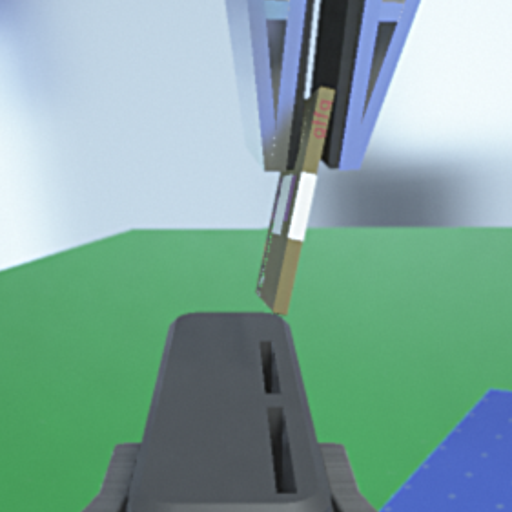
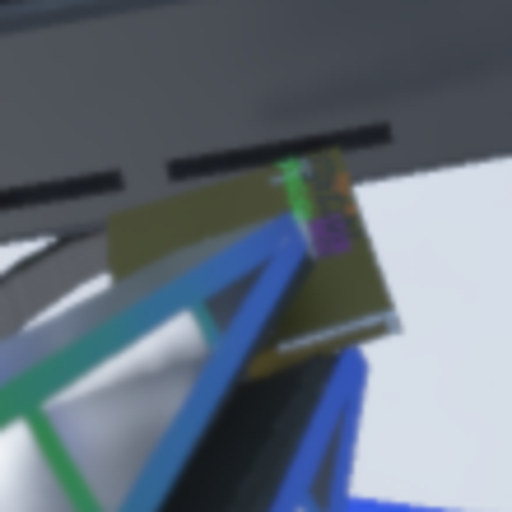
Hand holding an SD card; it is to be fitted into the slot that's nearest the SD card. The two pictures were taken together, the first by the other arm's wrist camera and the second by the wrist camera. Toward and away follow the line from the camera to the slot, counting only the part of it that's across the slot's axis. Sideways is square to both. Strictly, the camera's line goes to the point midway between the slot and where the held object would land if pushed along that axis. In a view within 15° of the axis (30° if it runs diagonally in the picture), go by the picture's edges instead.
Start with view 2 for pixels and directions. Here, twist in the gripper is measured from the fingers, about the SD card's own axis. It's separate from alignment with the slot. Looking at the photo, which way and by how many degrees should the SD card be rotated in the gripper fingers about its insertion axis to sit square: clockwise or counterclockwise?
counterclockwise, 10°

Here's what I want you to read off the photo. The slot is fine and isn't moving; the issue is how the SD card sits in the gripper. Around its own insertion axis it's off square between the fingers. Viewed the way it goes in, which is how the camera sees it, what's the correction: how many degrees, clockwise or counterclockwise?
10 degrees counterclockwise

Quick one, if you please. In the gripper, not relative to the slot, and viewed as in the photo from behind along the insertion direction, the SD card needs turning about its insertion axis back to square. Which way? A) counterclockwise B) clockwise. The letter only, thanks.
A

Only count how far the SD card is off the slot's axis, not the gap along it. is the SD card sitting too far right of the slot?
no

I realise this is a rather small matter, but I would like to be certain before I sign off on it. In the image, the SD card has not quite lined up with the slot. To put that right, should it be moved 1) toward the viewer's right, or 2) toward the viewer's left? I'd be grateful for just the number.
1

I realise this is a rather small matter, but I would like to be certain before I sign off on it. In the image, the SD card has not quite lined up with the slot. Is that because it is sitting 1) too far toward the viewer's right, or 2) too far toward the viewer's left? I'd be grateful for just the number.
2

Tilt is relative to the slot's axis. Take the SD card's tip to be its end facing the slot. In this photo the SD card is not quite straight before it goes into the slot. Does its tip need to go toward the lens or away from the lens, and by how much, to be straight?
Away from the lens, 4°

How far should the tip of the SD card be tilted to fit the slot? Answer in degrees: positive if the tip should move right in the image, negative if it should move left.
+14°

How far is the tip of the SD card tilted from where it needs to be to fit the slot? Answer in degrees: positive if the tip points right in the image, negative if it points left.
-14°

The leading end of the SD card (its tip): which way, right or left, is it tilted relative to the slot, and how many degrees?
Left, 14°

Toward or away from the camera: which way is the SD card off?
Away from the camera

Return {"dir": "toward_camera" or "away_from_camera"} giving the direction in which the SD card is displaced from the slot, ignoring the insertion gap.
{"dir": "away_from_camera"}

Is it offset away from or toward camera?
Away

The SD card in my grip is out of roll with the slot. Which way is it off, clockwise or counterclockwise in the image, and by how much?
Counterclockwise, by 3°.
